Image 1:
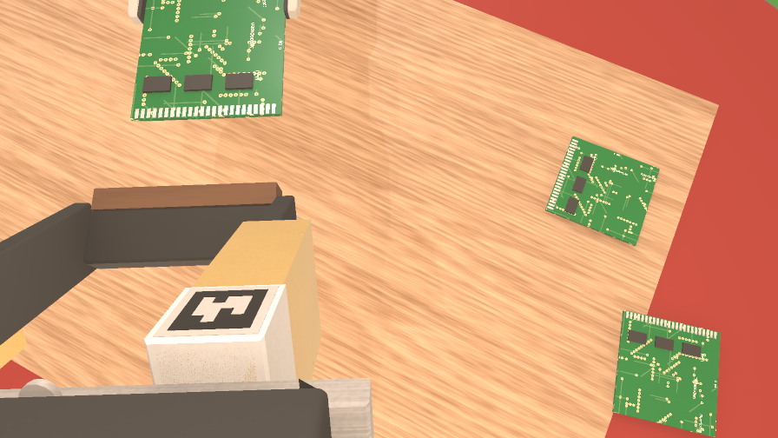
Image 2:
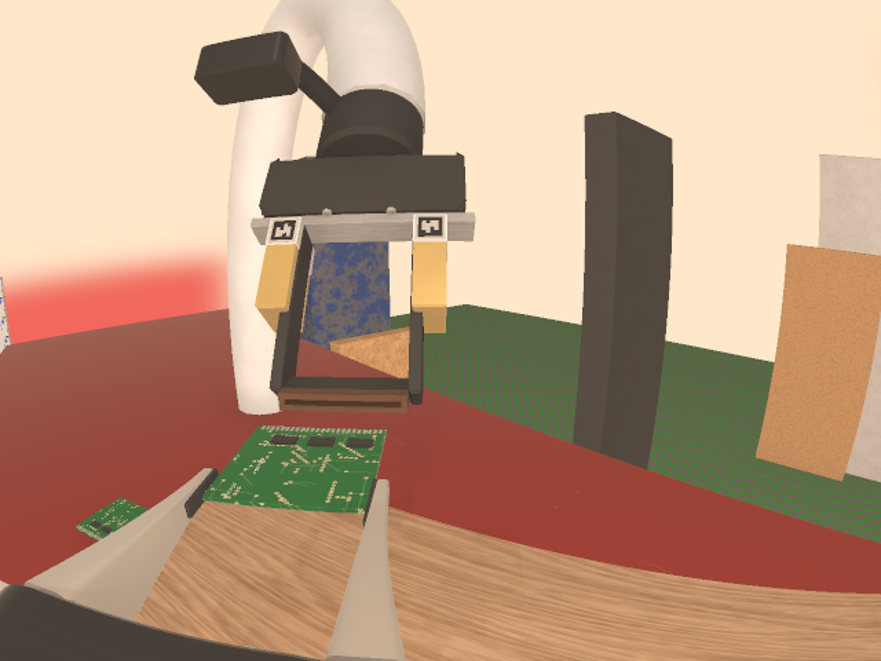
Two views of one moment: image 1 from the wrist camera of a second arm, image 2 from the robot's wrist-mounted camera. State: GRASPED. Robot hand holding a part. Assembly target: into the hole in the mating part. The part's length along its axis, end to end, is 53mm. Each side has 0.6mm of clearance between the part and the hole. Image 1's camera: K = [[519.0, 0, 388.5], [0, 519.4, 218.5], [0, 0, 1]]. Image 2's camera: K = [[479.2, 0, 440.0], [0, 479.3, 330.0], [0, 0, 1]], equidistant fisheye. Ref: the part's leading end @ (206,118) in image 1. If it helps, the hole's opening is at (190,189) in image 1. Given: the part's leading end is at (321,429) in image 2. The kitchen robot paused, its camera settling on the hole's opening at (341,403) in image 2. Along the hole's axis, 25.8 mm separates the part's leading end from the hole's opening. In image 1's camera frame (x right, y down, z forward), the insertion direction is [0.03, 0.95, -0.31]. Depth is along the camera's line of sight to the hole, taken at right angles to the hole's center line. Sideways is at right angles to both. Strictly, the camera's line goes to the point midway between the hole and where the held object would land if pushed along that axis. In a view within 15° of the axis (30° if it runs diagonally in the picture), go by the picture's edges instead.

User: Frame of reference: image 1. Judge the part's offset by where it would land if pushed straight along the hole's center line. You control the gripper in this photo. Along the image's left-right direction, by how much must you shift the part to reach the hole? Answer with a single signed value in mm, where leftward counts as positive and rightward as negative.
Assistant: +3 mm
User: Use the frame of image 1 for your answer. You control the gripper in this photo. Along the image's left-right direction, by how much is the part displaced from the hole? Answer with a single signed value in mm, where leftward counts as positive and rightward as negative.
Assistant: -3 mm
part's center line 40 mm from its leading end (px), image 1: (215,18)
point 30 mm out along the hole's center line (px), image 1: (198,106)
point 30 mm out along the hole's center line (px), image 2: (325,433)
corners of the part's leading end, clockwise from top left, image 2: (260,425), (385,429), (385,433), (261,428)
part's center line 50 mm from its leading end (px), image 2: (283,501)
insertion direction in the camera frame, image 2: [0.00, -0.23, 0.97]
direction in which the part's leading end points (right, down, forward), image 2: [0.00, -0.23, 0.97]
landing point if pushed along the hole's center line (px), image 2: (334,404)
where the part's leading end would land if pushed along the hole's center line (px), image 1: (199,190)
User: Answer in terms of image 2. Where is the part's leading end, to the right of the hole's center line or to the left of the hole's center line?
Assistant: left
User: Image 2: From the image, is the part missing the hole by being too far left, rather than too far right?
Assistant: Yes
